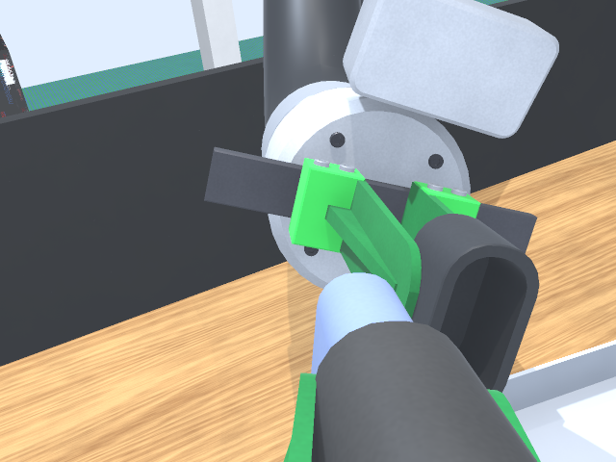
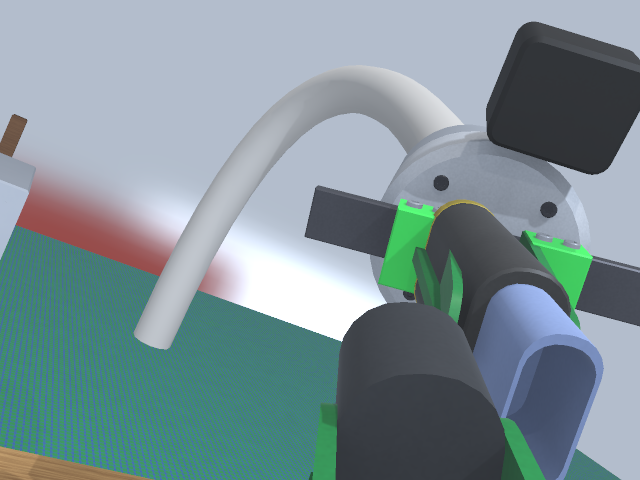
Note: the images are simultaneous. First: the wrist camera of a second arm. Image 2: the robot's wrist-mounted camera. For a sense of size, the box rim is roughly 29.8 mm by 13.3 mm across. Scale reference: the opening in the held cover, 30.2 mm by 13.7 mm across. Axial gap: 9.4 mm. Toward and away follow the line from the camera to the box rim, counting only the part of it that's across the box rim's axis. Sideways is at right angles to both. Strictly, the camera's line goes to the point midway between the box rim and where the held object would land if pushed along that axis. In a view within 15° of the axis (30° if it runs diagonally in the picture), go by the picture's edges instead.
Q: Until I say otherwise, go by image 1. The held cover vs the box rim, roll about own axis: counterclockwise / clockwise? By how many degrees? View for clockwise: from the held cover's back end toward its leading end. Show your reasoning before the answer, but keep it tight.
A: Across its leading end, its midline runs from (448, 416) to (505, 245)
Matched to the box rim, that would run from (462, 417) to (490, 243)
So it's rolled about 9° counterclockwise
Answer: Counterclockwise, 9°

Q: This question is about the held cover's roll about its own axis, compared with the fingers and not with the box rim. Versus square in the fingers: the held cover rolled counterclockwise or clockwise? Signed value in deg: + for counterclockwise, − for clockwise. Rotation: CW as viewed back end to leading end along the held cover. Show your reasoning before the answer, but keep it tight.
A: Across its leading end, its midline runs from (448, 416) to (505, 245)
Square in the fingers, that would run from (449, 416) to (504, 245)
So it's rolled about 1° counterclockwise
Answer: 1

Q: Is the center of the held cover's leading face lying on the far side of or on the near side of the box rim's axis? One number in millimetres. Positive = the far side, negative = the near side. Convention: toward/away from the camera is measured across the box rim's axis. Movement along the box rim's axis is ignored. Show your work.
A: Image 1: leading end at (475, 334), box rim at (352, 357)
Image 2: leading end at (398, 414), box rim at (543, 419)
Let g be the gap along the axis, d the offset away from image 1's camera, and s the offset to the right in image 1
s ≈ 20.7 mm
In image 1 it looks -3.2 mm out along the axis: 0.49 g - 0.85 d + 0.17 s = -3.2
In image 2 it looks -9.0 mm out along the axis: 0.55 g + 0.19 d - 0.81 s = -9.0
Solving: g = 9.5 mm, d = 13.4 mm
Answer: 13.4

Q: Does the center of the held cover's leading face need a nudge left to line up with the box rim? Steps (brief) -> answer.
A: Leading end at (475, 334), box rim at (352, 357)
Gap along the axis ≈ 9.4 mm
Pushed straight on, it lands at (495, 358)
Its miss has a component of 123.7 px right
Scale that way ≈ 5.96 px/mm
Offset = 123.7 / 5.96 = 20.8 mm
Answer: Yes
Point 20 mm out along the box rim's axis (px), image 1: (335, 308)
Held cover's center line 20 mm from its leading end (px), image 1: (443, 294)
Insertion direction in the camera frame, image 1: [0.09, 0.28, -0.95]
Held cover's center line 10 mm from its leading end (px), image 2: (404, 454)
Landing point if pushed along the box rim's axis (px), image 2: (394, 384)
